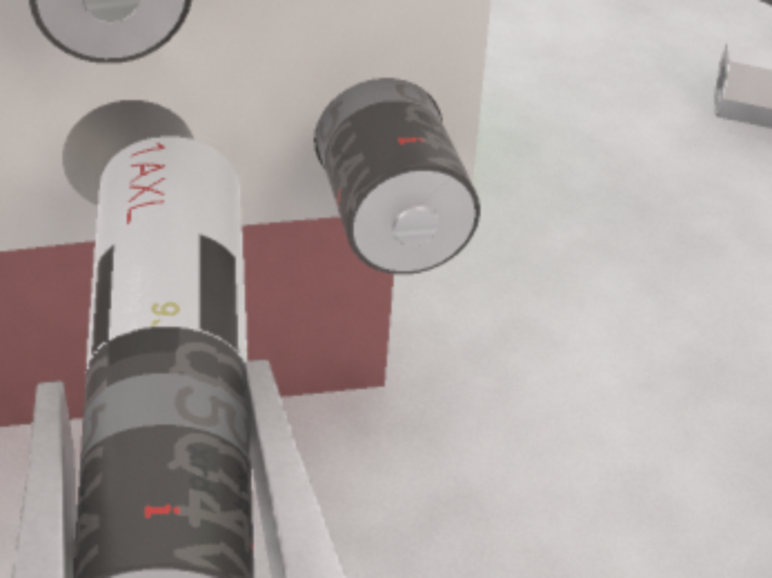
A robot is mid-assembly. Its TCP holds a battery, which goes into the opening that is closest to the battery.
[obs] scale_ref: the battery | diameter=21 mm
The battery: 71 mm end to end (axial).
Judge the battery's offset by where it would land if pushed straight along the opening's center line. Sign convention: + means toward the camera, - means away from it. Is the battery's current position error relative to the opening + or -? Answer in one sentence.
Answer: The error is +.
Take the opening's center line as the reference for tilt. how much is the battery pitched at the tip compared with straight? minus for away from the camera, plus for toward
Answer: +7°
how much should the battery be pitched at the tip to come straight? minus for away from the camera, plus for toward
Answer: -7°
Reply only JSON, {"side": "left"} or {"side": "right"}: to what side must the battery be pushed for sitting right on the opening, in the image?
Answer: {"side": "left"}
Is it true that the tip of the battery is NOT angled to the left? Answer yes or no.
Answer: yes
